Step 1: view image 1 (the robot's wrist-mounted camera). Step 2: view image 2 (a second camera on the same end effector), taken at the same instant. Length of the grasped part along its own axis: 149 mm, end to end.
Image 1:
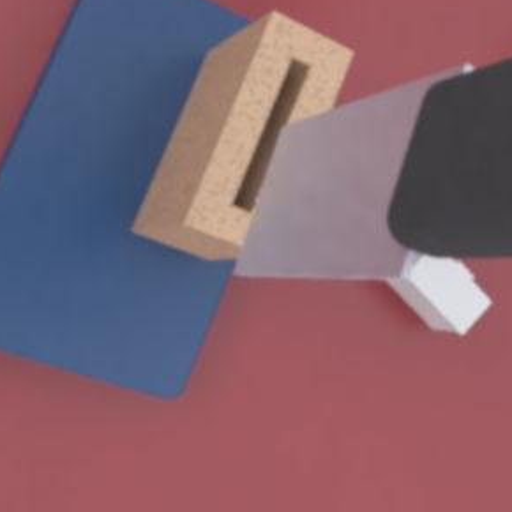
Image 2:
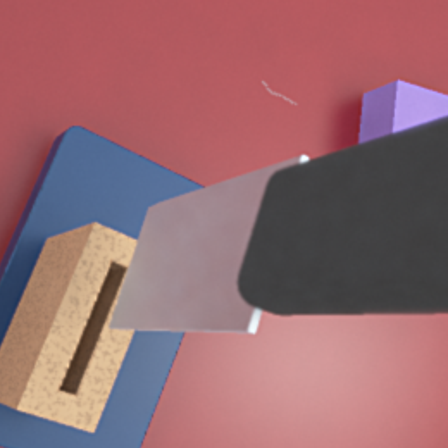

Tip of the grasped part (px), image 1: (259, 200)
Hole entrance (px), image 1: (272, 134)
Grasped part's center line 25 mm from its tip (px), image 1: (304, 192)
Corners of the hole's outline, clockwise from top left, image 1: (293, 57), (311, 66), (251, 212), (232, 205)
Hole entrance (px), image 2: (94, 327)
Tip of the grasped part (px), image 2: (129, 267)
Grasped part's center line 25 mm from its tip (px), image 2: (168, 261)
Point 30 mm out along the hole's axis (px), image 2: (135, 328)
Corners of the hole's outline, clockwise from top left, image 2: (112, 260), (128, 267), (76, 395), (59, 390)
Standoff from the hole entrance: 8.9 mm
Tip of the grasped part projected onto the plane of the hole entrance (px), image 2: (118, 269)
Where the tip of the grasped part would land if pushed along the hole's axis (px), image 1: (244, 202)
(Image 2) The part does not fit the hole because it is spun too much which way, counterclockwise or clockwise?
counterclockwise
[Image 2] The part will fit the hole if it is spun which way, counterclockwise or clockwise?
clockwise
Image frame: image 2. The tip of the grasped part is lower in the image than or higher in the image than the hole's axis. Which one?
Higher
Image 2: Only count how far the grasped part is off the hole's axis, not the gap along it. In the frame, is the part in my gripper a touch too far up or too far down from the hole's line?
up
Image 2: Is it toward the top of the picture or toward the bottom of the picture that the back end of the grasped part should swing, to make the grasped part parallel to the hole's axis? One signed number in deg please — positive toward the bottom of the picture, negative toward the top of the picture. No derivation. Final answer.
0
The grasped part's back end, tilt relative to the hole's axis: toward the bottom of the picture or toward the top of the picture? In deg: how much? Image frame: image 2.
0°
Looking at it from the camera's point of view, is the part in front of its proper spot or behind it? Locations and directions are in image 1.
front
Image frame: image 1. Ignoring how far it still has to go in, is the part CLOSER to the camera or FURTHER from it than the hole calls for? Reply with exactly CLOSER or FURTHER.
CLOSER
